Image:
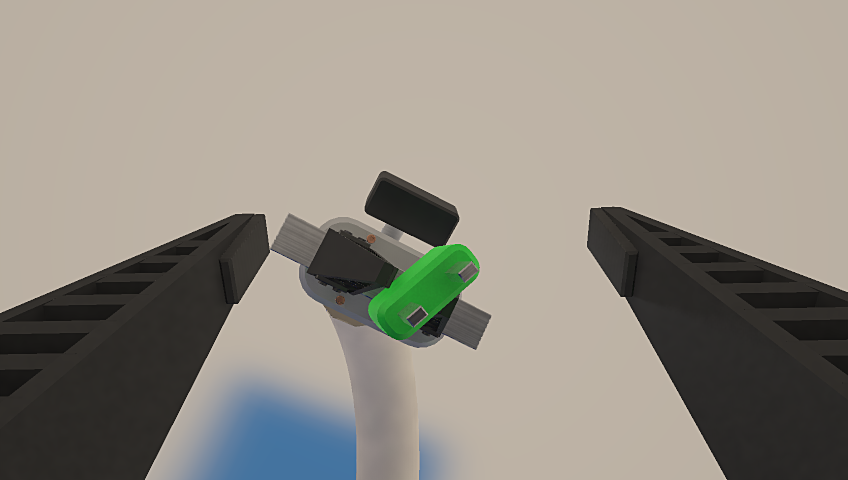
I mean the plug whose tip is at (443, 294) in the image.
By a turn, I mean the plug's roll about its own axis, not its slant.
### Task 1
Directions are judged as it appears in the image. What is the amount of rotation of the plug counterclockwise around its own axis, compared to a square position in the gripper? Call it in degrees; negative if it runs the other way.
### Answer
-24
